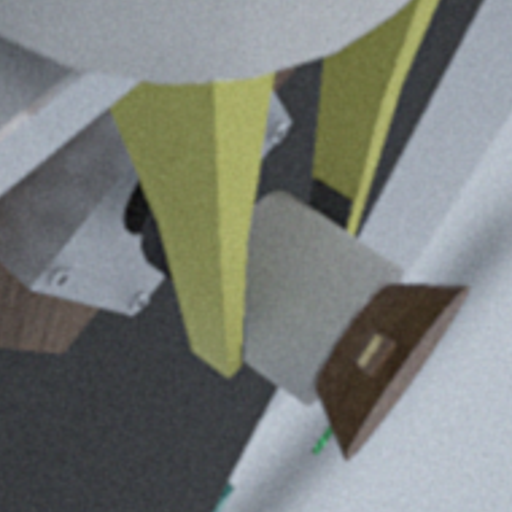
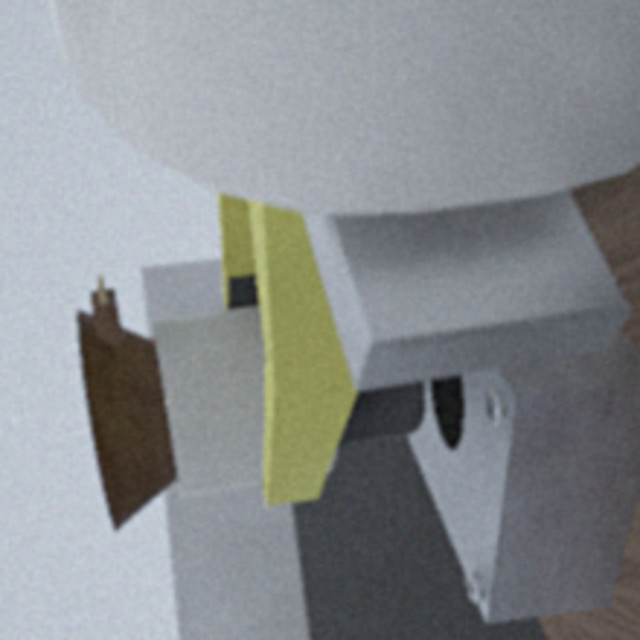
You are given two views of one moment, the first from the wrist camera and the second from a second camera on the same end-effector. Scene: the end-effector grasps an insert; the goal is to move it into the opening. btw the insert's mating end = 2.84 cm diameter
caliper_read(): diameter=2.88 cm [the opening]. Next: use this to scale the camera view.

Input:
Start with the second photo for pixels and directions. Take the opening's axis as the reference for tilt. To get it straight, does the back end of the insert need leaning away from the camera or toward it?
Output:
Away from the camera
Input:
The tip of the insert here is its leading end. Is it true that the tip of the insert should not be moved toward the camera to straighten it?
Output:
No
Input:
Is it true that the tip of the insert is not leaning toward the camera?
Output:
Yes
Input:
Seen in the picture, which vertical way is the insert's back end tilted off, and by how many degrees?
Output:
Down, 2°
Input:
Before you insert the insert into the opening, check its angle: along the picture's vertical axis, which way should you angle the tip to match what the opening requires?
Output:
Down
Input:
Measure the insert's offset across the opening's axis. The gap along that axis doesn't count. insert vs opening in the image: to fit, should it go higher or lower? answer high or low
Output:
low
